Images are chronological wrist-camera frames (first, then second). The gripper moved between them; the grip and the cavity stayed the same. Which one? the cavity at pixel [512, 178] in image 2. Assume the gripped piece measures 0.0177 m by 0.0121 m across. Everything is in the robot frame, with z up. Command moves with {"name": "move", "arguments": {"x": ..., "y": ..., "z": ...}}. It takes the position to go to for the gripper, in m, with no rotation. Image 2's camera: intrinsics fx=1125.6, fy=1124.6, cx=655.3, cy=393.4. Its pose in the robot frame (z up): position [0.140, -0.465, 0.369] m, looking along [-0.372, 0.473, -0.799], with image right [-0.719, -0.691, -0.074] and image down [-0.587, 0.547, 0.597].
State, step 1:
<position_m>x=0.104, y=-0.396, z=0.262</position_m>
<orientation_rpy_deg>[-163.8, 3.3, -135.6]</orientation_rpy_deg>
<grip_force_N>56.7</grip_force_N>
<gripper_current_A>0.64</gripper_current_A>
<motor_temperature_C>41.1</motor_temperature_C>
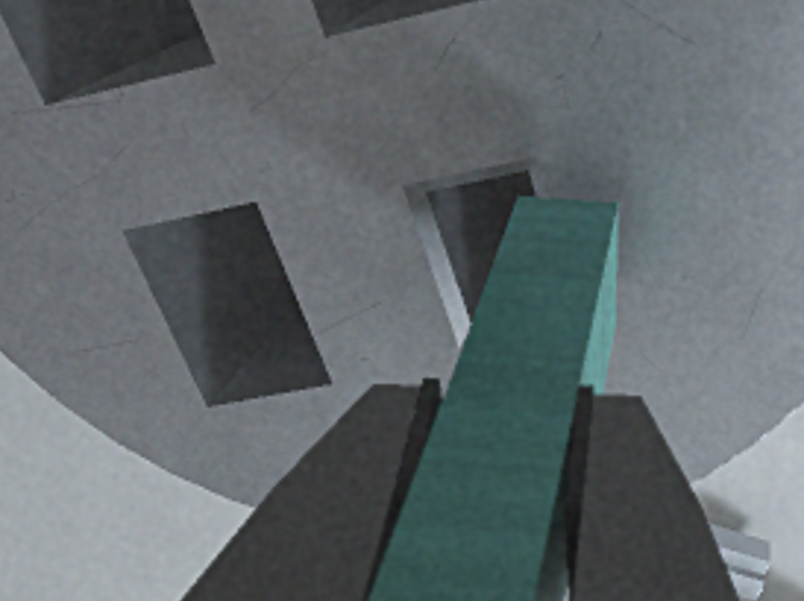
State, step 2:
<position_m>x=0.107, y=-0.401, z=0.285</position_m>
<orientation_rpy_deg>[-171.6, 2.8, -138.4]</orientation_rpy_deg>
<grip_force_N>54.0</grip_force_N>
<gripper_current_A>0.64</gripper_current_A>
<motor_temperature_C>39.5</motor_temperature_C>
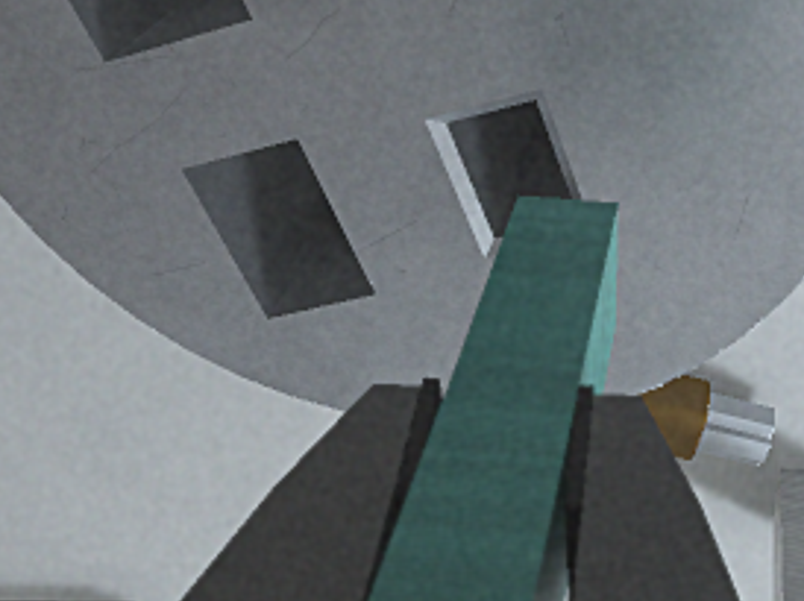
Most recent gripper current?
0.64 A

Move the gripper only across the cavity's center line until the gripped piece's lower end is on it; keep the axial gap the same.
{"name": "move", "arguments": {"x": 0.114, "y": -0.389, "z": 0.285}}
